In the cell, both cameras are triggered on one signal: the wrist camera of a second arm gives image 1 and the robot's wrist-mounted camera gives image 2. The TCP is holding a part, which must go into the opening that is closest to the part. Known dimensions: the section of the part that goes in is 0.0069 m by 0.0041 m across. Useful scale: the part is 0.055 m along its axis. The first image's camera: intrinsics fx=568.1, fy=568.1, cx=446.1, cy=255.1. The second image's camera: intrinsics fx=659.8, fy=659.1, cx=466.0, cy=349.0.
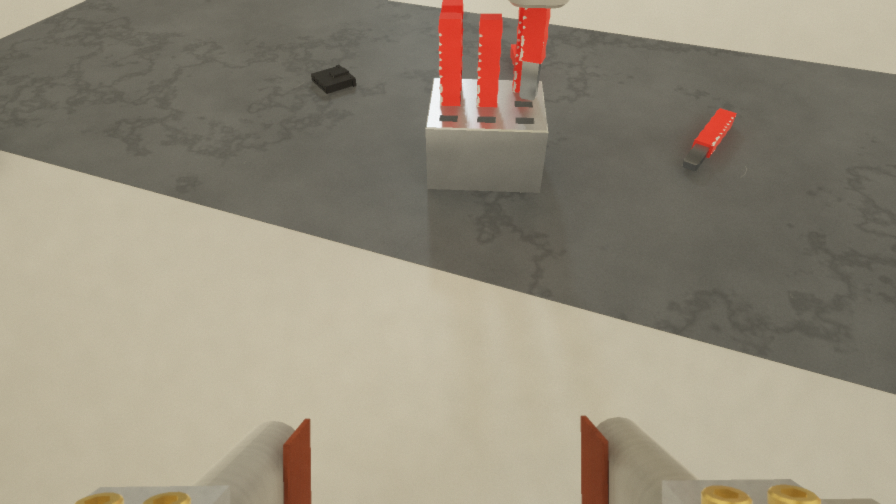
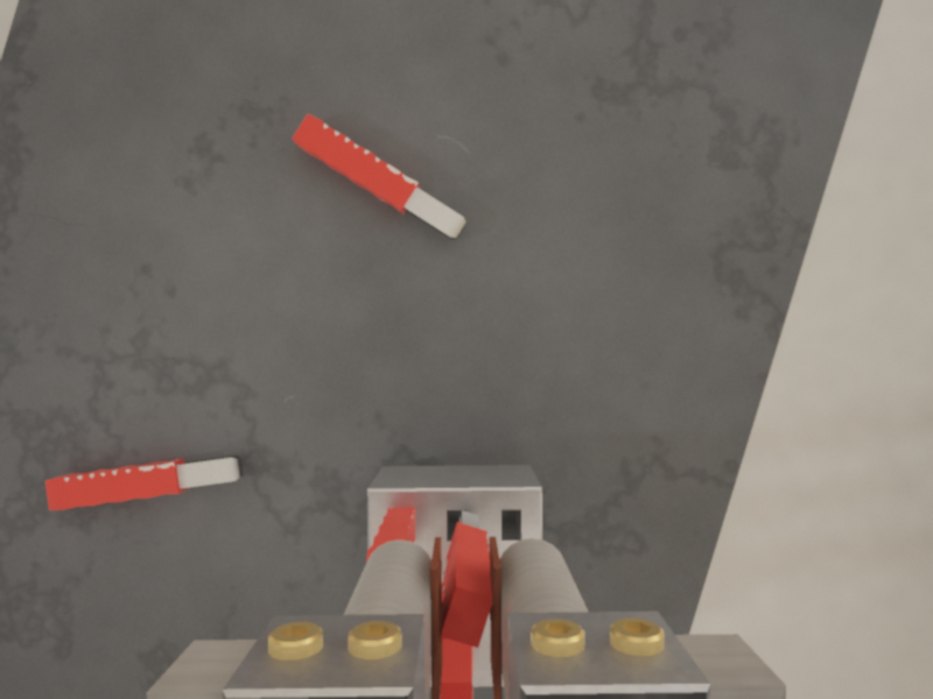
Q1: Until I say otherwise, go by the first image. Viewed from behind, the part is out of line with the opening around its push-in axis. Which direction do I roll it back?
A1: Counterclockwise

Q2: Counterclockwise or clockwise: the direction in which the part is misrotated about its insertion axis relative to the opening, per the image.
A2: clockwise

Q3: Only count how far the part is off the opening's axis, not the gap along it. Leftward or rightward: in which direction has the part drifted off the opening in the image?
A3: Rightward

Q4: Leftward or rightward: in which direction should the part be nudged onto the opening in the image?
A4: Leftward

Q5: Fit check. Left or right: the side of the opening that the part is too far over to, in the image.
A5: Right

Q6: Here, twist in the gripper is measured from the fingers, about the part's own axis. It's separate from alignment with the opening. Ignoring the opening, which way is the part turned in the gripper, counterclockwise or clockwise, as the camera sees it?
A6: It's turned clockwise in the gripper.

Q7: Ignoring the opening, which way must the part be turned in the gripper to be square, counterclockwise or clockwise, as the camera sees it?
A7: It must be turned counterclockwise in the gripper.

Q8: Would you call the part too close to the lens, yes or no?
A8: Yes

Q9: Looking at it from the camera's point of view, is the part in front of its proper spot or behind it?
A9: front

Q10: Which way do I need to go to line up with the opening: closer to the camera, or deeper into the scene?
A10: Deeper into the scene.
